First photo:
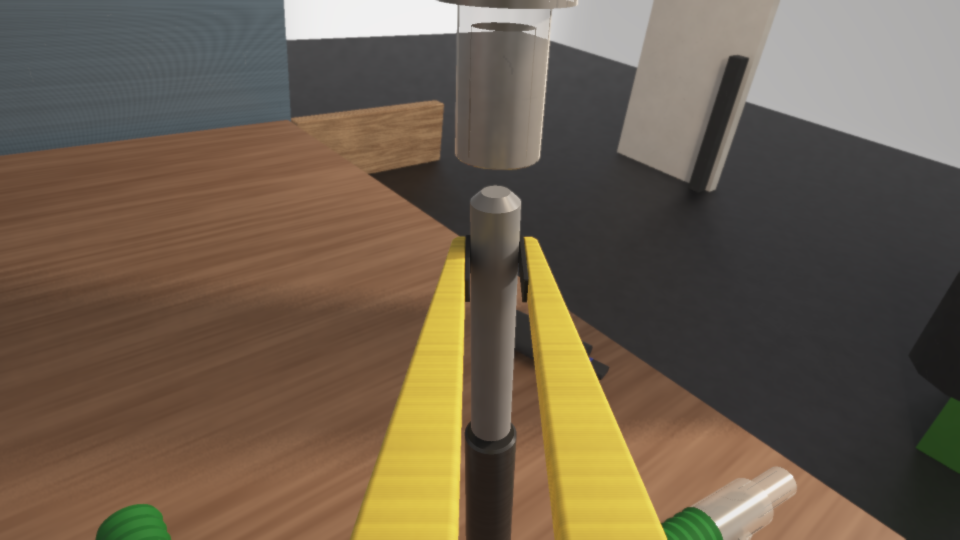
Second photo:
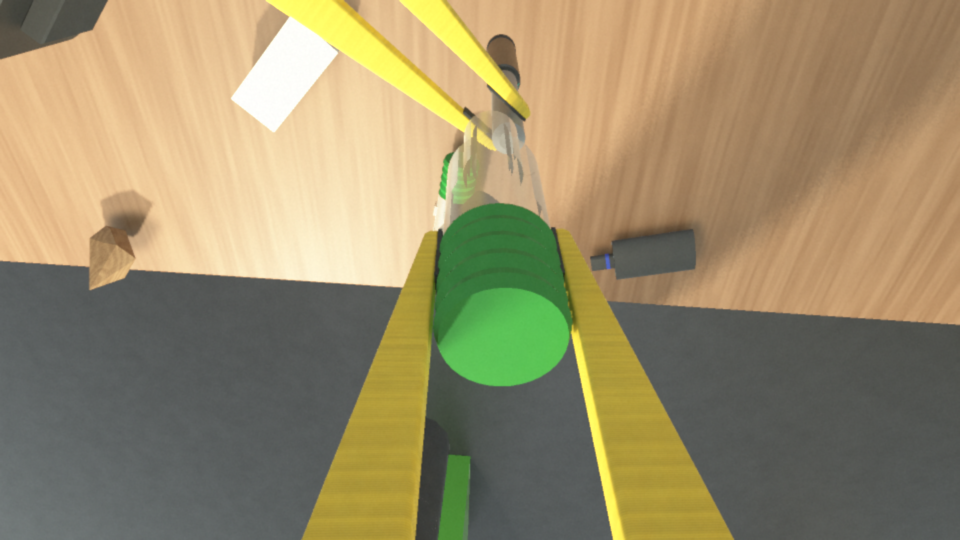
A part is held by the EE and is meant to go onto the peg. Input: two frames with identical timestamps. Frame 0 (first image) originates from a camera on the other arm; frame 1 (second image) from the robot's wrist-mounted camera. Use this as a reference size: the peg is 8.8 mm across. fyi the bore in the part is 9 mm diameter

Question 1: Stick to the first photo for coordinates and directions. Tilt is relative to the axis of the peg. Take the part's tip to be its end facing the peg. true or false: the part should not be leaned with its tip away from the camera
false
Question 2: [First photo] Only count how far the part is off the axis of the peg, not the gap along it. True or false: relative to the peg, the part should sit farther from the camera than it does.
True
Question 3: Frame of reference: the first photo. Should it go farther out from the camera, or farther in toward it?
Farther out from the camera, 6.7 mm.
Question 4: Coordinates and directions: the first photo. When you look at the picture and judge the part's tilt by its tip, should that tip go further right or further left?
The tip should go further right.
